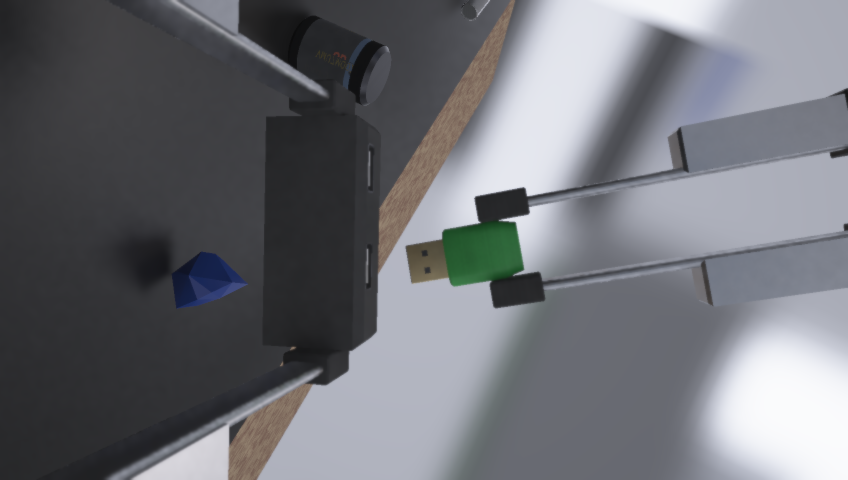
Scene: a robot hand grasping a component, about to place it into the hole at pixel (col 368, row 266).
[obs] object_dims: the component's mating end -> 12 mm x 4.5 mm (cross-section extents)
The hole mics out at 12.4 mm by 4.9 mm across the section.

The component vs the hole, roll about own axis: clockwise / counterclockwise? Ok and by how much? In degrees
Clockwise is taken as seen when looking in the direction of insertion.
clockwise, 2°
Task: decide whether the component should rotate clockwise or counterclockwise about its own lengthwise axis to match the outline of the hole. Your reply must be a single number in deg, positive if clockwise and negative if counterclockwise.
-2
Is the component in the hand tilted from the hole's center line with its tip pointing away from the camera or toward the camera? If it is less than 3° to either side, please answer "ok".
ok
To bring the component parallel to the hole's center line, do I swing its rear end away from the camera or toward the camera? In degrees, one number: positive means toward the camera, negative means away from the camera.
-1
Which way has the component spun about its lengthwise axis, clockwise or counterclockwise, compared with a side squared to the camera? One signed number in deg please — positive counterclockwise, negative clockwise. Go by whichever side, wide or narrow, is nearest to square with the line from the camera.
-1
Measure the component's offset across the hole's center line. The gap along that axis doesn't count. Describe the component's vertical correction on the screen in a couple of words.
Move it down
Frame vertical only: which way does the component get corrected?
Toward the bottom
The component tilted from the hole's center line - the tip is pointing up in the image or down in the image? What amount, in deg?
down, 11°
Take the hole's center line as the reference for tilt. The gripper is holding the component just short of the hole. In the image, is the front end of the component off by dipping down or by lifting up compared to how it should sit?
down
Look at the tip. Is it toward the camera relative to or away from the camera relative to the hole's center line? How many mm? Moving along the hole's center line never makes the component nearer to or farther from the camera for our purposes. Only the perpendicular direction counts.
away, 21 mm
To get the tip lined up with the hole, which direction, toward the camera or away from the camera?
toward
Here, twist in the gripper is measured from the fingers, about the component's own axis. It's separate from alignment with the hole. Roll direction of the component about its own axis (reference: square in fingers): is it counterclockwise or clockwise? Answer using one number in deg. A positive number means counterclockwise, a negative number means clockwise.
-2
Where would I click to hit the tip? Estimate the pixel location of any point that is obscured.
(409, 264)
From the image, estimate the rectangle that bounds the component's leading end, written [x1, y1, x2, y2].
[405, 245, 414, 284]
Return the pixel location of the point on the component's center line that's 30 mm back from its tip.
(505, 248)
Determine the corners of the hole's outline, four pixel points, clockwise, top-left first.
(366, 244), (371, 243), (370, 287), (366, 289)
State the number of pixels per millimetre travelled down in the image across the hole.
3.6
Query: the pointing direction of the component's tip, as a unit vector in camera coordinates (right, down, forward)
[-0.97, 0.17, 0.18]
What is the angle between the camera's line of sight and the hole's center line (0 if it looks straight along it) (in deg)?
74°
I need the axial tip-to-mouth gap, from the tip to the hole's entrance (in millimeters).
7 mm
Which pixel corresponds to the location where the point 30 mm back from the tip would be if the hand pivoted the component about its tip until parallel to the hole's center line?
(506, 268)
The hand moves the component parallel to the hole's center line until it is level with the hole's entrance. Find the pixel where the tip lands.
(386, 263)
